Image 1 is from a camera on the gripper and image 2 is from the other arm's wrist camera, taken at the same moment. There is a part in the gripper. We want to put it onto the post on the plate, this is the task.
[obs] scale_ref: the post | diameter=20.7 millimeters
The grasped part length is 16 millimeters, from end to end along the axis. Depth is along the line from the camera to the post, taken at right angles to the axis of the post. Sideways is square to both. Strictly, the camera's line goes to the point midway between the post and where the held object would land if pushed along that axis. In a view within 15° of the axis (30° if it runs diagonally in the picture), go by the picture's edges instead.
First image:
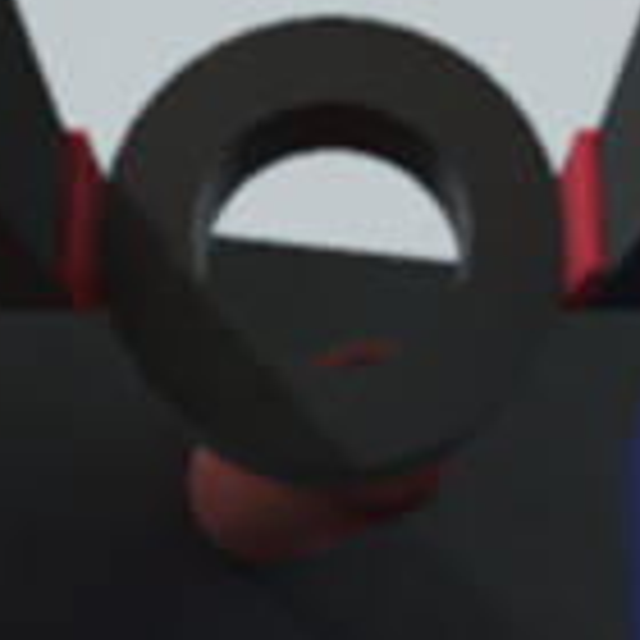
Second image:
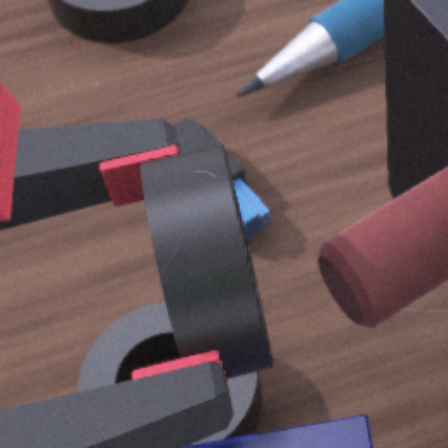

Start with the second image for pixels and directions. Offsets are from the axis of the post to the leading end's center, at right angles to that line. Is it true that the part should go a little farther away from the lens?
Yes

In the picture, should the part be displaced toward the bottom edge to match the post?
Yes

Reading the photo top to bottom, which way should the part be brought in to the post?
Toward the bottom

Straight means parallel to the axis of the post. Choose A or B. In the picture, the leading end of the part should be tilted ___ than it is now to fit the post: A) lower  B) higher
B

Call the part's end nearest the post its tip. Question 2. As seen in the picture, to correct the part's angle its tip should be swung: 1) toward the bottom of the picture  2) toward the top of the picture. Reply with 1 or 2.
2

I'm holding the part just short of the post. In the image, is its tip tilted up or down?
Down

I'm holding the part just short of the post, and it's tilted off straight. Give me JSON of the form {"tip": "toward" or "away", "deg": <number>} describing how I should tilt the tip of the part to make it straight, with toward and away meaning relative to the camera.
{"tip": "away", "deg": 12.6}

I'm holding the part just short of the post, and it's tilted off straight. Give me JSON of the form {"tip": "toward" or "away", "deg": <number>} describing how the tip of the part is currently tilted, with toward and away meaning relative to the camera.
{"tip": "toward", "deg": 12.6}
